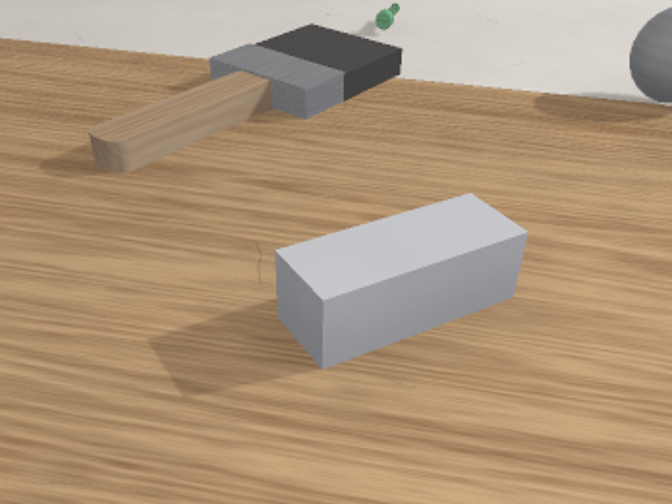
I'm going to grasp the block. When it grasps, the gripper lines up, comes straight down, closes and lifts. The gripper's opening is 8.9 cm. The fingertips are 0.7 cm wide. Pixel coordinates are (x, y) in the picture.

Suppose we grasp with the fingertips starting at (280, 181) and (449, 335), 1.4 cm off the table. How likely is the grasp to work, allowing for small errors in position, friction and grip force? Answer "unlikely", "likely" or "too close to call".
likely
